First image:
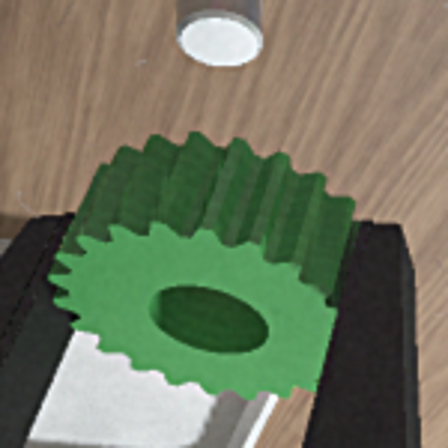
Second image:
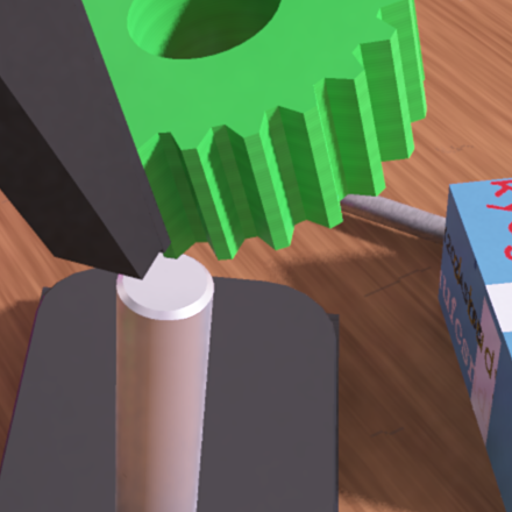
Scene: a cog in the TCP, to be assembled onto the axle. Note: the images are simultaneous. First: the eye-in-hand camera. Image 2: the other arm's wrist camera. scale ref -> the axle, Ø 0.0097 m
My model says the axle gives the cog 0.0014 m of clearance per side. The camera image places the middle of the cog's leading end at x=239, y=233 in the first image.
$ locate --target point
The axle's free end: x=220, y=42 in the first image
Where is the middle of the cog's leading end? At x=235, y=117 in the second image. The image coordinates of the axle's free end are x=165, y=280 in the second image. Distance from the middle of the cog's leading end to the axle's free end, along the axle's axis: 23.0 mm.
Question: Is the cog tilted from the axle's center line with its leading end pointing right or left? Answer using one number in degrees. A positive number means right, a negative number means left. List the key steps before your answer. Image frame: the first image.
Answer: Leading end at x=239, y=233
10 mm back along its center line: x=215, y=302
If it were straight, that would be at x=240, y=310
The difference has a component of 25.0 px left
At about 9.77 px/mm, that's 25.0 / 9.77 = 2.6 mm
Its back end leans asin(2.6 / 10) = 15° that way, so its leading end points right
Answer: +15
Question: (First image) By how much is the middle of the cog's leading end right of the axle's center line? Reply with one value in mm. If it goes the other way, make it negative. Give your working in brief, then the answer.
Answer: Leading end at x=239, y=233, axle at x=220, y=42
Gap along the axis ≈ 23.0 mm
Pushed straight on, it lands at x=237, y=75
Its miss has a component of 17.4 px right
Scale that way ≈ 8.9 px/mm
Offset = 17.4 / 8.9 = 2.0 mm
Answer: +2.0
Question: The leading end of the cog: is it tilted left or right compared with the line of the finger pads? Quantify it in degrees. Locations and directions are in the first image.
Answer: 0°
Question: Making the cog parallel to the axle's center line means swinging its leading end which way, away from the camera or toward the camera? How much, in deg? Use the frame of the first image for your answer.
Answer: toward, 7°
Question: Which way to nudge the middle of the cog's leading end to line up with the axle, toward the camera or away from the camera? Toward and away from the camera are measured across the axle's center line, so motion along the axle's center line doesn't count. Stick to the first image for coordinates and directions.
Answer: toward
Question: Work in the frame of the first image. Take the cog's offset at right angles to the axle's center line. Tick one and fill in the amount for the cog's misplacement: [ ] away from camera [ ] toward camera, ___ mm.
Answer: Away from camera, 5.7 mm
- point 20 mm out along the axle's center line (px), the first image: x=220, y=183
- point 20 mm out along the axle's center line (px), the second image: x=171, y=123
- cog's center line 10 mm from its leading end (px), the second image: x=210, y=29
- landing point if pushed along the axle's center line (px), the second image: x=219, y=302
